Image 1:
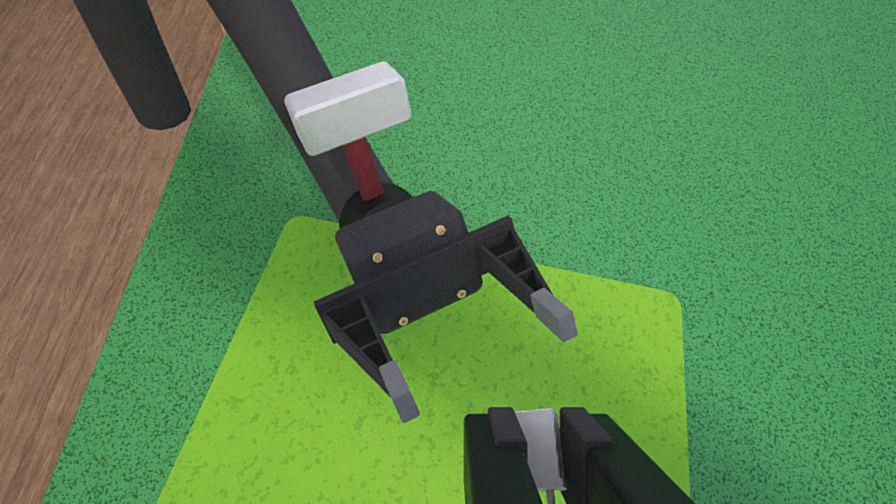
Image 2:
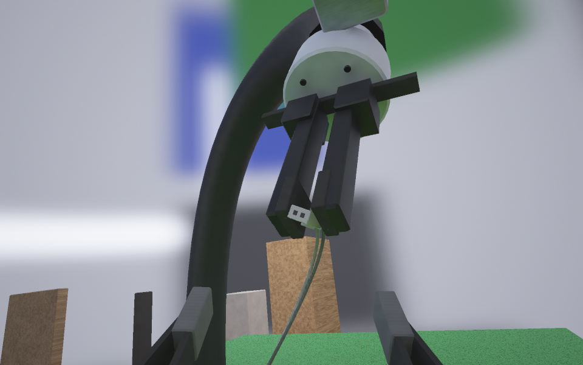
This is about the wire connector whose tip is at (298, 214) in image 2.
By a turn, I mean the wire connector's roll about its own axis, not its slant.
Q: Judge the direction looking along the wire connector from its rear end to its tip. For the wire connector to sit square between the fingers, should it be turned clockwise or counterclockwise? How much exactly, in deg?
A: 24° clockwise

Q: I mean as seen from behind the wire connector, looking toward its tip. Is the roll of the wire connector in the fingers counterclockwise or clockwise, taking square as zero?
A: Counterclockwise

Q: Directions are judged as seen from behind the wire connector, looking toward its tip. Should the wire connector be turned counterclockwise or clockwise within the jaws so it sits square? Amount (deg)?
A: 24° clockwise

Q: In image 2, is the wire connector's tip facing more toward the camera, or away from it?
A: Toward
